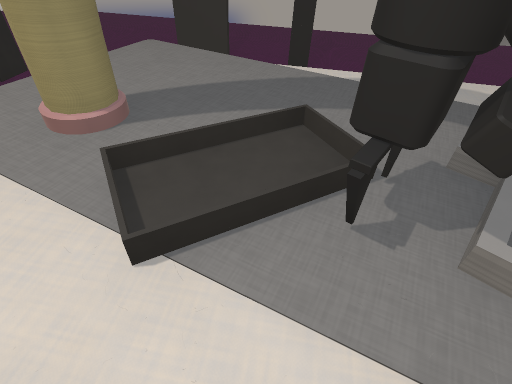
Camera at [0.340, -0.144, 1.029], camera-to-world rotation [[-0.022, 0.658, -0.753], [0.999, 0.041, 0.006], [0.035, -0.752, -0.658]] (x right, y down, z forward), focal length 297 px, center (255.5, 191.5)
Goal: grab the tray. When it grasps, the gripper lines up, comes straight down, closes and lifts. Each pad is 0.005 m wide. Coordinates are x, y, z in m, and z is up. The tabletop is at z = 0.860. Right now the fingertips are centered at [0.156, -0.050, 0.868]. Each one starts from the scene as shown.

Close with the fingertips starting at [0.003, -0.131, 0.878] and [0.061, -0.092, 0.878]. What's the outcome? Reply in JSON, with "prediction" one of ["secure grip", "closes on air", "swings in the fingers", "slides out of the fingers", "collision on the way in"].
{"prediction": "secure grip"}

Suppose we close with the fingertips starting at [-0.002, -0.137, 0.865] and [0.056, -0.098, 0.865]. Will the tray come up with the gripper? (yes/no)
yes

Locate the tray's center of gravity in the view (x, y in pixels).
[241, 169]

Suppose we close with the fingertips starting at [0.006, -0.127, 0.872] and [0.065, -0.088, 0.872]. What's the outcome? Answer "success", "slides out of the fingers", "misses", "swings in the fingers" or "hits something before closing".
success
